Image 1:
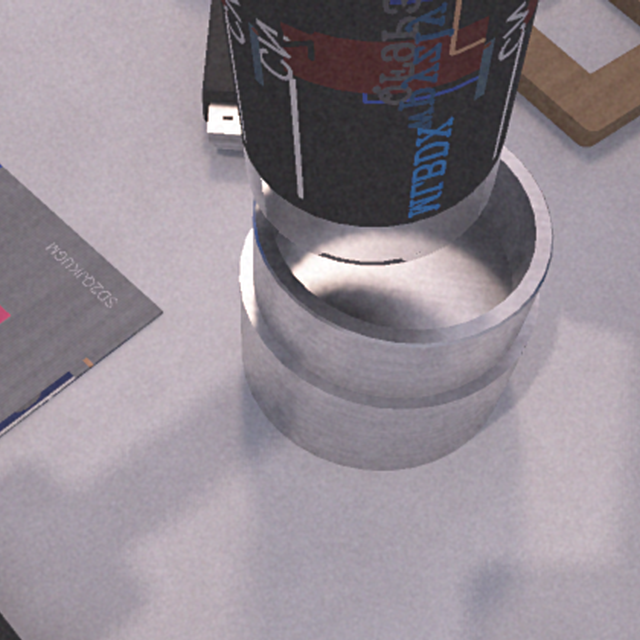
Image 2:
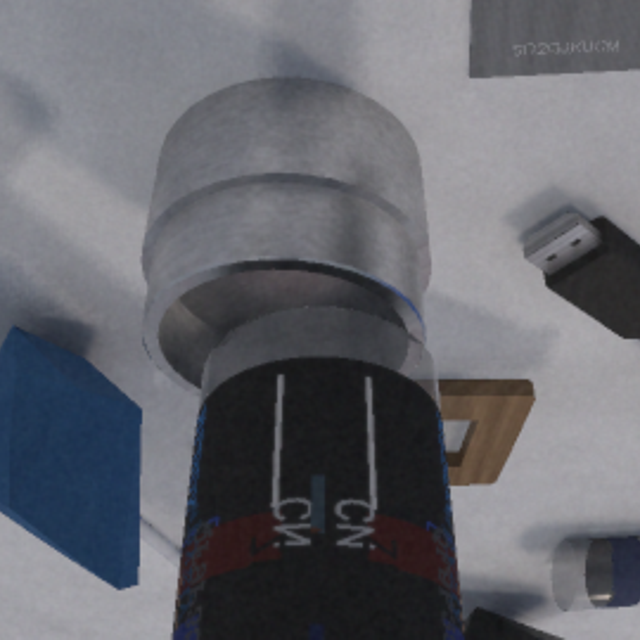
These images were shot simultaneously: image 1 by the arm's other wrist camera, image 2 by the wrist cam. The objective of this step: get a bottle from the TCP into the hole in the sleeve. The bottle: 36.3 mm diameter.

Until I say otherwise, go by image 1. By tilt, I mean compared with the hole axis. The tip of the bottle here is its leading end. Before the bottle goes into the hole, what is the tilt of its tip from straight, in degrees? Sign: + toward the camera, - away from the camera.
-6°
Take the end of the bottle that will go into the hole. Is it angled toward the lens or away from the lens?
Away from the lens
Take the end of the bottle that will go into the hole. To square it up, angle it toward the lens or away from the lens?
Toward the lens
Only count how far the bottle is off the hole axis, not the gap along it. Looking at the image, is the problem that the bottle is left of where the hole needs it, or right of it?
It's left of it.
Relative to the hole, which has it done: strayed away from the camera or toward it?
away
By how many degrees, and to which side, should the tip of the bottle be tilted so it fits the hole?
4° to the left
